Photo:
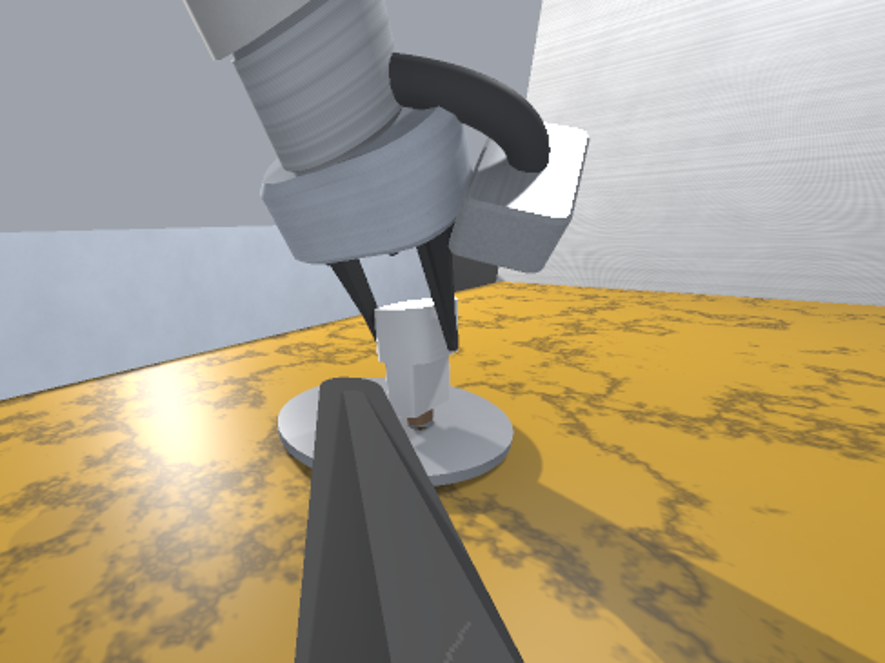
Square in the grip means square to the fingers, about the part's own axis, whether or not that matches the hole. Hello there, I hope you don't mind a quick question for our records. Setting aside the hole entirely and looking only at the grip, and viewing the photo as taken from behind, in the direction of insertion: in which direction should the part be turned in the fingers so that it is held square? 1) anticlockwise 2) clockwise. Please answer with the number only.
1

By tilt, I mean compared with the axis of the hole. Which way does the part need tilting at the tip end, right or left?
Left

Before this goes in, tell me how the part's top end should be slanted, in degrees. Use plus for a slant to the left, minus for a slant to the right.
-7.2°

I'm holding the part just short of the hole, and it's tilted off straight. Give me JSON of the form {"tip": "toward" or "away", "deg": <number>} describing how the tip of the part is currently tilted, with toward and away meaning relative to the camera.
{"tip": "toward", "deg": 3.5}

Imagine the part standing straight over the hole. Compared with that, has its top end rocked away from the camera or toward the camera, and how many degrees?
Away from the camera, 3.5 degrees.

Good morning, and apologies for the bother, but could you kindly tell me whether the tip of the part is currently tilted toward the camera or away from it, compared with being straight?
Toward
